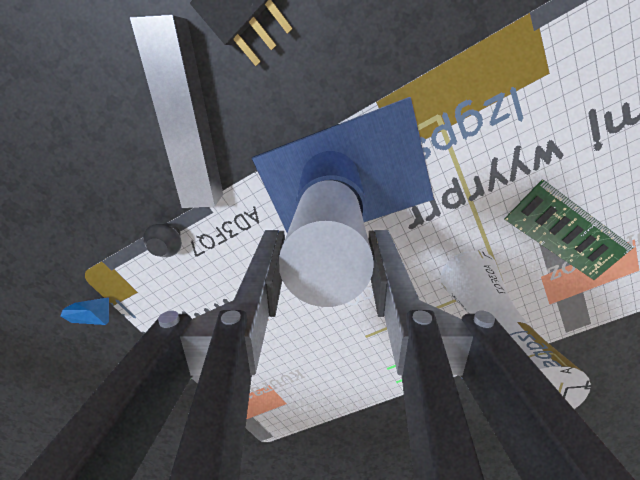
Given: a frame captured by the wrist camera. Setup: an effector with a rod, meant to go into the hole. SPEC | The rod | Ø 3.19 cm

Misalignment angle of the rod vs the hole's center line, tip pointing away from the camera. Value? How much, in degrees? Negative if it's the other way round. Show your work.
If it were straight, the rod would be seen about 23° from end-on
It's seen about 16° from end-on
Its rear end leans 23 - 16 = 7° closer to the camera, so its tip points farther from the camera
=> 7
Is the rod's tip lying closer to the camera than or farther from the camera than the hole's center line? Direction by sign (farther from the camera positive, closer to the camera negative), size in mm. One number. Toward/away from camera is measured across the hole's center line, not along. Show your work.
Tip at (328, 211), hole at (331, 210)
Gap along the axis ≈ 3.7 mm
Pushed straight in, it lands at (328, 208)
Its miss has a component of 2.3 px closer to the camera
Scale that way ≈ 1.74 px/mm
Offset = 2.3 / 1.74 = 1.3 mm
=> -1.3
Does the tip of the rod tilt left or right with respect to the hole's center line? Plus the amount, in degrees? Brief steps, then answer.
Tip at (328, 211)
50 mm back along its center line: (327, 246)
If it were straight, that would be at (329, 261)
The difference has a component of 2.3 px left
At about 2.56 px/mm, that's 2.3 / 2.56 = 0.9 mm
Its rear end leans asin(0.9 / 50) = 1° that way, so its tip points right
=> right, 1 degree
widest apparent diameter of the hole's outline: 64 px
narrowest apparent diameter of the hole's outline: 59 px
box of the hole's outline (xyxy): [299, 179, 362, 238]
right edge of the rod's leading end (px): (359, 210)
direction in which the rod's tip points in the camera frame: [0.02, -0.36, 0.93]
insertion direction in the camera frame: [0.00, -0.48, 0.88]
